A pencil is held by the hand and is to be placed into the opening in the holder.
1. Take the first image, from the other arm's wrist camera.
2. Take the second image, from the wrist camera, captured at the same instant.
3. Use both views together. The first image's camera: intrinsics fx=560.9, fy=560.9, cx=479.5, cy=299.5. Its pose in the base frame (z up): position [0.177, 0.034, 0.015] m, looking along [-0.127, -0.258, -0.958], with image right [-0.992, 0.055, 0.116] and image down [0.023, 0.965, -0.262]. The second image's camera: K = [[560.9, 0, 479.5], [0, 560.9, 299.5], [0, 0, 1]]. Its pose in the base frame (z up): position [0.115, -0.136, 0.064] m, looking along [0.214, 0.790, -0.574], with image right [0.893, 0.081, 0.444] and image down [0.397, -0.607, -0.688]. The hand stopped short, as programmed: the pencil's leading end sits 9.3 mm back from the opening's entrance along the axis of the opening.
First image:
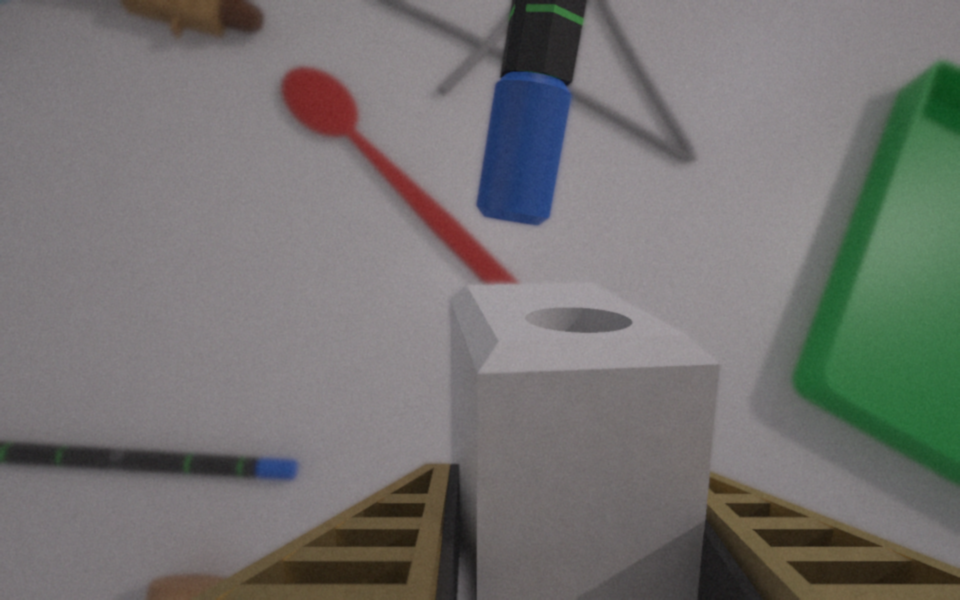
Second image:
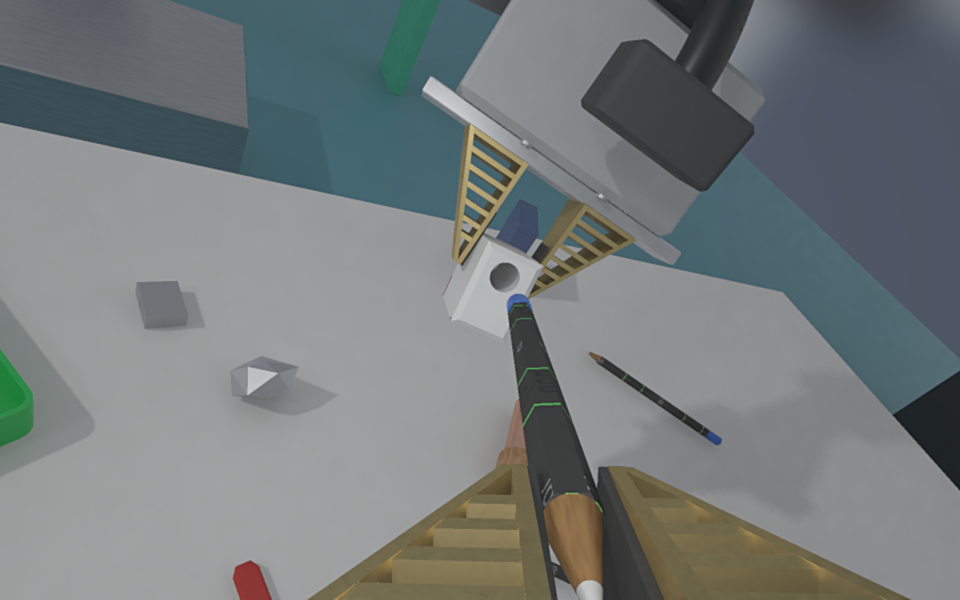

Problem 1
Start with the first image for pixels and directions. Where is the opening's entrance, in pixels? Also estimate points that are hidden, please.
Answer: [577, 318]

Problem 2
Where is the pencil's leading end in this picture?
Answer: [510, 221]

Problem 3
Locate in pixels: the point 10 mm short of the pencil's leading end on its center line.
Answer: [527, 123]

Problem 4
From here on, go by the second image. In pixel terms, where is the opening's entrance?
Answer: [504, 277]

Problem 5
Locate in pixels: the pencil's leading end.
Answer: [518, 304]

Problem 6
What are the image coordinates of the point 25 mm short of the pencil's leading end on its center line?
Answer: [522, 320]

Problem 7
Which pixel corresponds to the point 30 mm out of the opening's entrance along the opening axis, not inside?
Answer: [522, 296]

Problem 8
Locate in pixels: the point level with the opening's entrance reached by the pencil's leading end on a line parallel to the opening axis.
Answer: [512, 298]

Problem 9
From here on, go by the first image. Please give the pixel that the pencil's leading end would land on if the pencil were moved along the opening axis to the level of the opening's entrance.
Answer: [509, 308]

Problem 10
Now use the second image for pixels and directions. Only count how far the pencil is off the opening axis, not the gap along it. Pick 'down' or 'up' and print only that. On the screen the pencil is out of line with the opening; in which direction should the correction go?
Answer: up

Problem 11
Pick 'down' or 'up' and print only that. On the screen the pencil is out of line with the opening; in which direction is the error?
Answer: down

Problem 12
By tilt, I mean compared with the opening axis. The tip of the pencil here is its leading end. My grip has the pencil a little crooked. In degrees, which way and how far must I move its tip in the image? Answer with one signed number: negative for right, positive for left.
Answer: 9°

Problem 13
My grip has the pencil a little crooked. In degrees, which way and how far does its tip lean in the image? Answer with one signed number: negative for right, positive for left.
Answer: -9°

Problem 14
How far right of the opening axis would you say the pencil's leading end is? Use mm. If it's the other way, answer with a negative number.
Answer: 3.0

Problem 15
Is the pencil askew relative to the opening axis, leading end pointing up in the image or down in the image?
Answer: down

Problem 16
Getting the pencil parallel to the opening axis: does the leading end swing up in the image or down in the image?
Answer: up

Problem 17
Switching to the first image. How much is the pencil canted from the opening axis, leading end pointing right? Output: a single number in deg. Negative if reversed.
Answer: -9

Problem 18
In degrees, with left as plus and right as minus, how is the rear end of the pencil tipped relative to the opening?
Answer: -9°

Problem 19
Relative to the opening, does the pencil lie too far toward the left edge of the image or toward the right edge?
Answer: It lies too far toward the left edge.

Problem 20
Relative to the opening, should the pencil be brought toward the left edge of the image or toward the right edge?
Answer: It should be brought toward the right edge.
